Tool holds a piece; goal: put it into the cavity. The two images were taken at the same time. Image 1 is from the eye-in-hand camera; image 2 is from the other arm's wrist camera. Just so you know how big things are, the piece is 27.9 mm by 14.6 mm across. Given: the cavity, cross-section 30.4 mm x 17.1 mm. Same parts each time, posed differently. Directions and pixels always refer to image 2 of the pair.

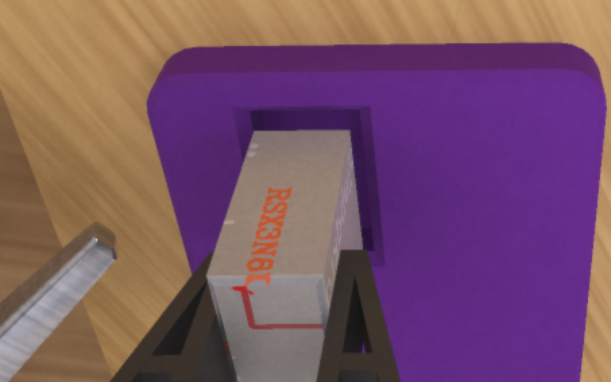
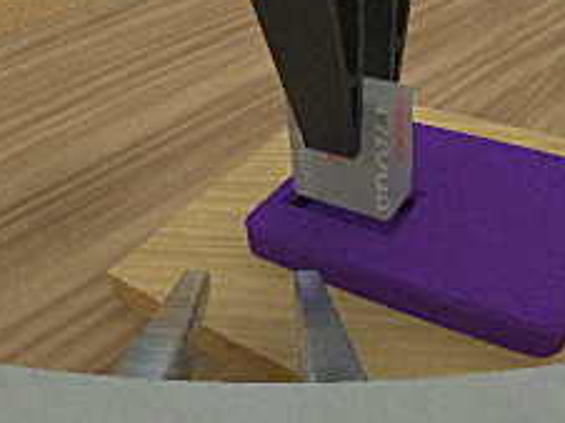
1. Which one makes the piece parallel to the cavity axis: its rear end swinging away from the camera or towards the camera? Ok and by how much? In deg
0°
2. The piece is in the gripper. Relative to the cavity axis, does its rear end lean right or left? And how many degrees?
0°
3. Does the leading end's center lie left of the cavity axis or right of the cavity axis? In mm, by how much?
0 mm
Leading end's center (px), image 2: [353, 194]
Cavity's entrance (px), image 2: [353, 197]
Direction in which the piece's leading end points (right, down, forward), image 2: [0.10, 0.86, 0.50]

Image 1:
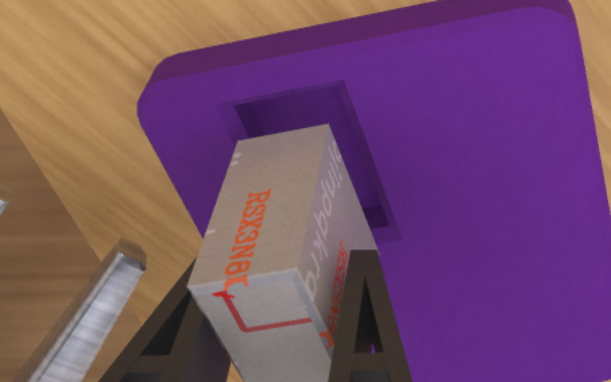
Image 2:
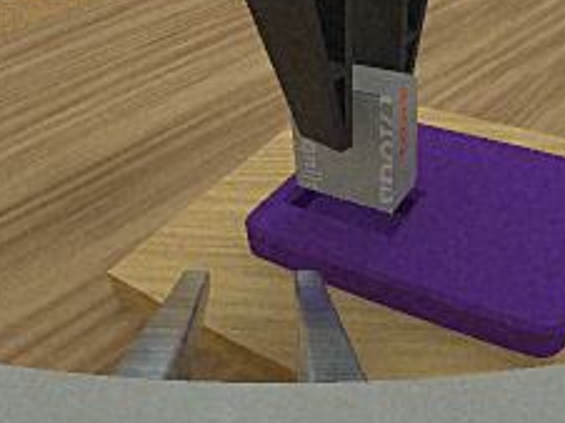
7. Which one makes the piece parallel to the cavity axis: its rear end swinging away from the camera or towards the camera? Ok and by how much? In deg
0°
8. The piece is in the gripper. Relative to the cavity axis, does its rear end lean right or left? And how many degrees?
0°
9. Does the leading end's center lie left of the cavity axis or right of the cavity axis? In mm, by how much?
1 mm right
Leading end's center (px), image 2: [356, 187]
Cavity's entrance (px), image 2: [353, 197]
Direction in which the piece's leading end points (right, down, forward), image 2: [0.10, 0.86, 0.50]

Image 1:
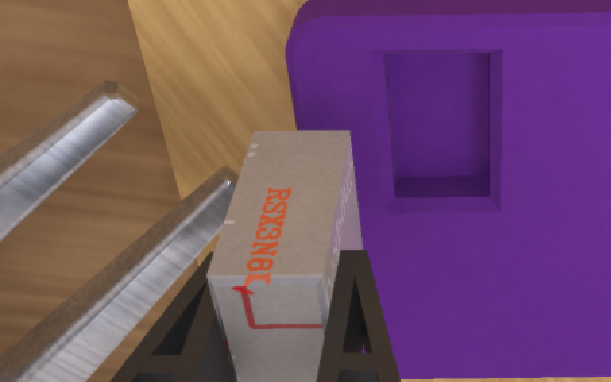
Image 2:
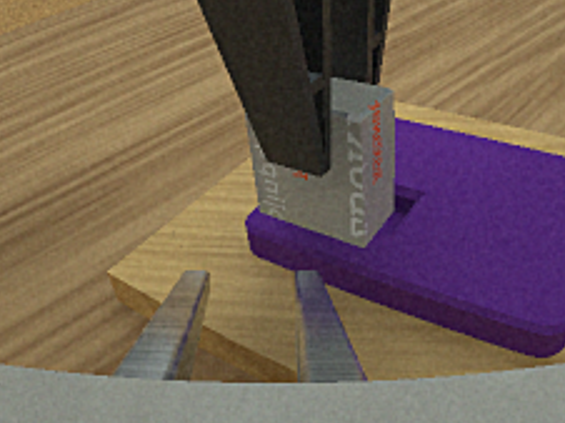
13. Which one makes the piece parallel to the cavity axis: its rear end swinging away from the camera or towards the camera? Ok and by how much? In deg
0°
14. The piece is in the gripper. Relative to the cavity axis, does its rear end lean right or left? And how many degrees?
0°
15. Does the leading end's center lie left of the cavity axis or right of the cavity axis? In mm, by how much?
7 mm left
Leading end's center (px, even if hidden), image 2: [326, 214]
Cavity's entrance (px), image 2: [353, 197]
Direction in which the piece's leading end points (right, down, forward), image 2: [0.10, 0.86, 0.50]

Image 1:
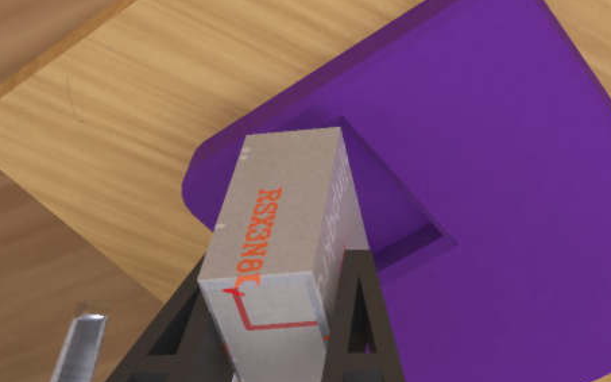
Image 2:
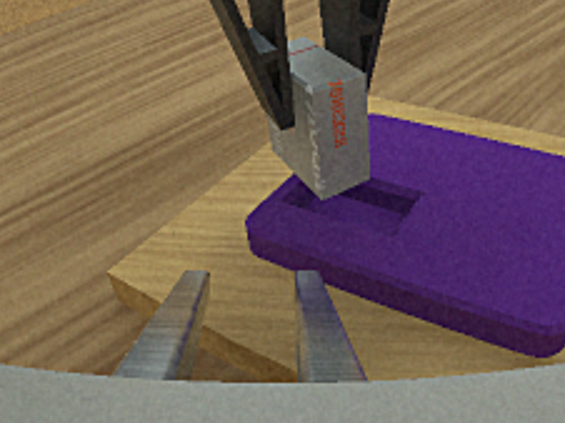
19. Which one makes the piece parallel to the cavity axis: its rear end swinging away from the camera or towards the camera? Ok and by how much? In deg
3° away
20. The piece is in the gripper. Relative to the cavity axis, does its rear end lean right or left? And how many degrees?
1° left
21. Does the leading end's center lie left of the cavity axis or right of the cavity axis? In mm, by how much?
9 mm left
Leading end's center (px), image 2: [319, 166]
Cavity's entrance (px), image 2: [353, 197]
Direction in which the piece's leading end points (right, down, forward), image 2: [0.12, 0.83, 0.55]

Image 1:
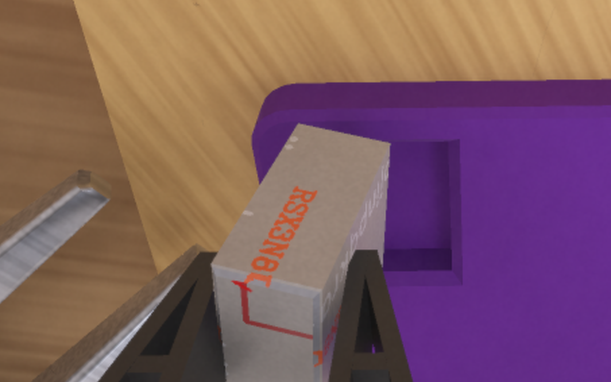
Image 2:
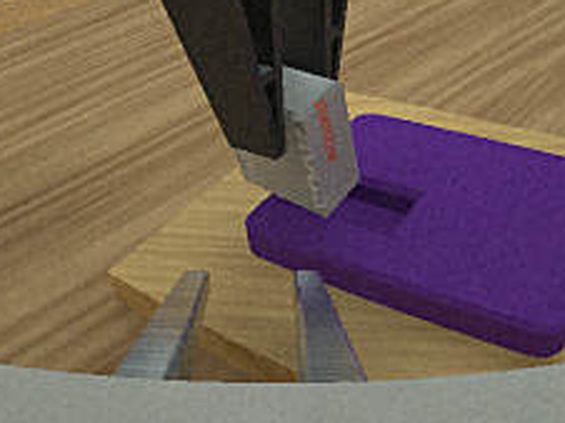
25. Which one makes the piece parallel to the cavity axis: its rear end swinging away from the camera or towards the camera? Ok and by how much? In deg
10° away
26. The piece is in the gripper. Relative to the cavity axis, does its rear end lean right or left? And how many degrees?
6° left
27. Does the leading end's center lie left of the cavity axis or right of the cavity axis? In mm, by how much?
14 mm left
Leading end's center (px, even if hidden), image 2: [301, 182]
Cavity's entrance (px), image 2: [353, 197]
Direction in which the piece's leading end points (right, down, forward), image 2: [0.22, 0.75, 0.63]
